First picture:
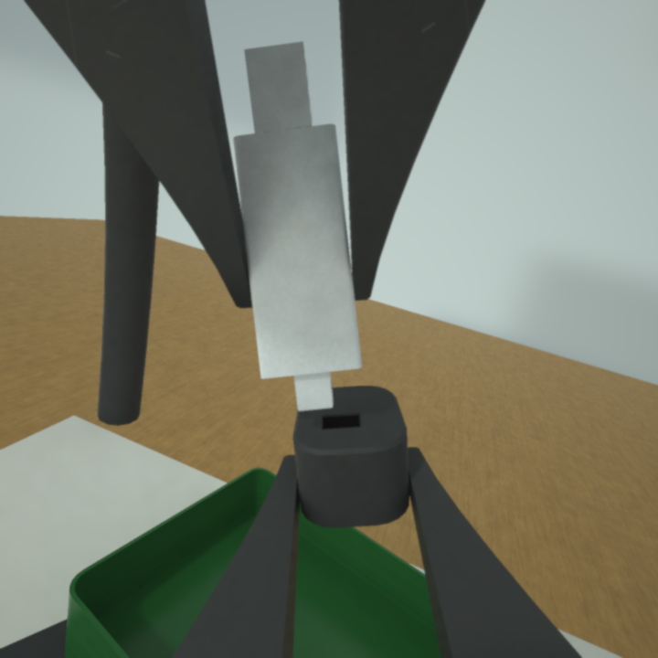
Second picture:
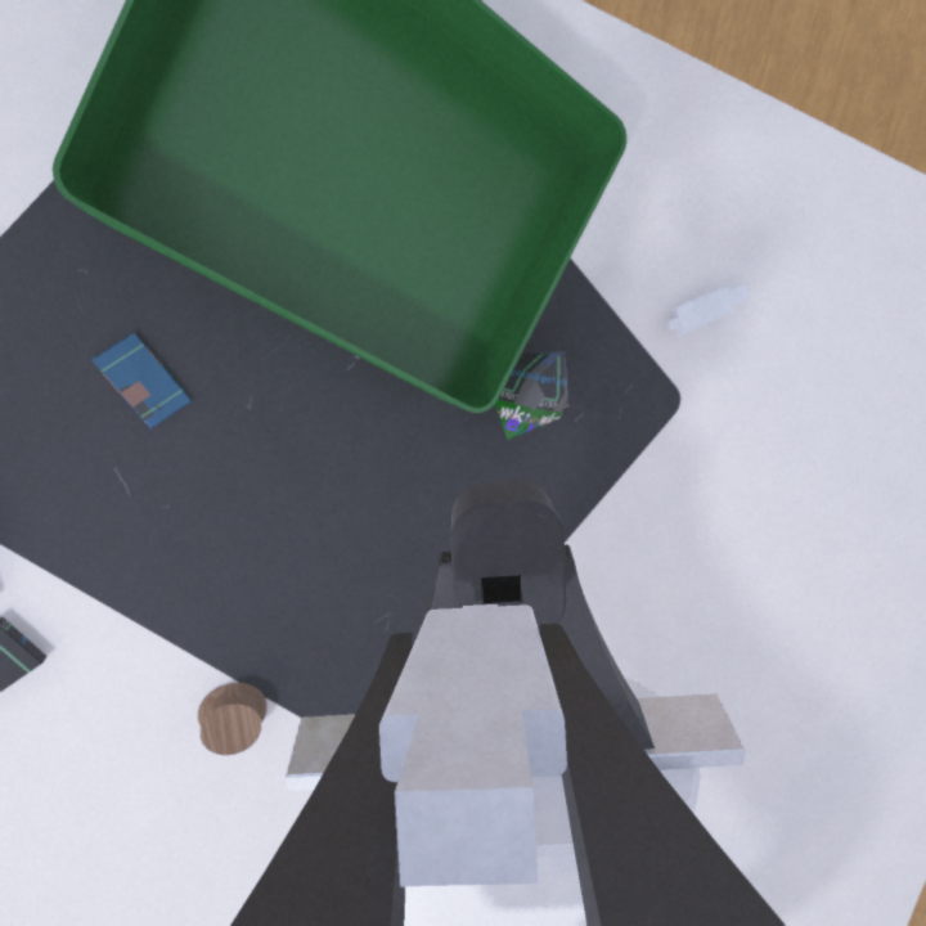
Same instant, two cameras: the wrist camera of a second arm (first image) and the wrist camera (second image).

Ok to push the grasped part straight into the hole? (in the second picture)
Not yet. Tilt the grasped part's rear end 13° farther from the camera, pivoting on its tip. Shift the grasped part 4.6 mm right and 2.6 mm closer to the camera. Then push it straight in.
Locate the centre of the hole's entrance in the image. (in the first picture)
(340, 420)
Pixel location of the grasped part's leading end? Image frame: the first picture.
(316, 406)
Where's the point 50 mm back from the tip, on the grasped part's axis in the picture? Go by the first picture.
(286, 144)
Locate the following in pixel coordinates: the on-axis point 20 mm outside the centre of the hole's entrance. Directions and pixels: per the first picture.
(333, 325)
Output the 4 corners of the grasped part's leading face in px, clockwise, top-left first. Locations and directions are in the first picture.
(300, 406), (333, 402), (333, 407), (298, 411)
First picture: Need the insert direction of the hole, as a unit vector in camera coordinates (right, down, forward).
[0.08, 0.96, 0.26]
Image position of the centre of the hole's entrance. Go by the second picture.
(502, 590)
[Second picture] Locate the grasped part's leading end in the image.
(480, 616)
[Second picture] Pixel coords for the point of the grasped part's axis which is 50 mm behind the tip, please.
(472, 740)
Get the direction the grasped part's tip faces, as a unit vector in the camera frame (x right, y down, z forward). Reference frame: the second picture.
[0.05, 0.00, 1.00]
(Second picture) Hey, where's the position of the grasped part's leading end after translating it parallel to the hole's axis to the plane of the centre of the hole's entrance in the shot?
(480, 604)
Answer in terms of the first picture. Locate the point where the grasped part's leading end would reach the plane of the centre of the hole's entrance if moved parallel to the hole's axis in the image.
(318, 429)
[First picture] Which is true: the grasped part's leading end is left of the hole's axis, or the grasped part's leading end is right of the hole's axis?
Left
